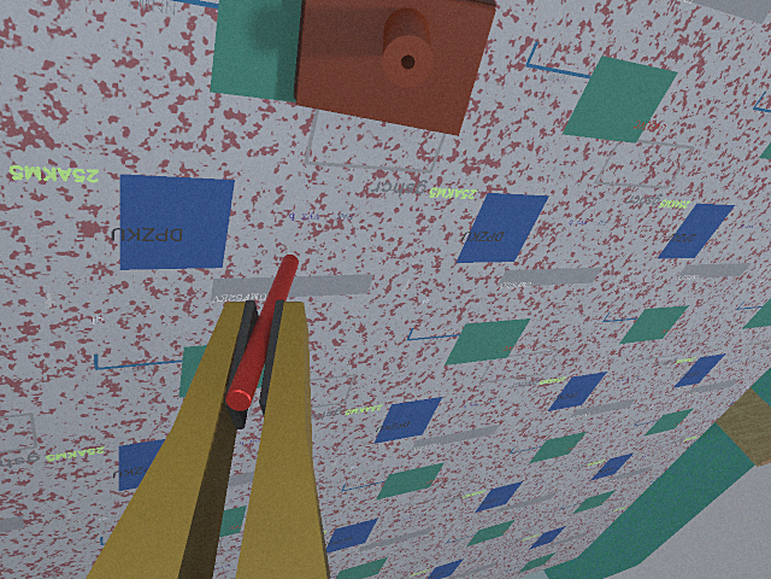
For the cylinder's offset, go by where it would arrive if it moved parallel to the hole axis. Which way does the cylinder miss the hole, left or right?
left
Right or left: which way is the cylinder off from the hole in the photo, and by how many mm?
Left, 26.5 mm
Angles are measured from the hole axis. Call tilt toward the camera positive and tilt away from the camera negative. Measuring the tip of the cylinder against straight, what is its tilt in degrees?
-14°
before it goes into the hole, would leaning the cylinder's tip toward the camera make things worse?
no
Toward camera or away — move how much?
26.2 mm toward the camera.
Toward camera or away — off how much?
26.2 mm away from the camera.
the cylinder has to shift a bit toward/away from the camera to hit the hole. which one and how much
toward, 26.2 mm
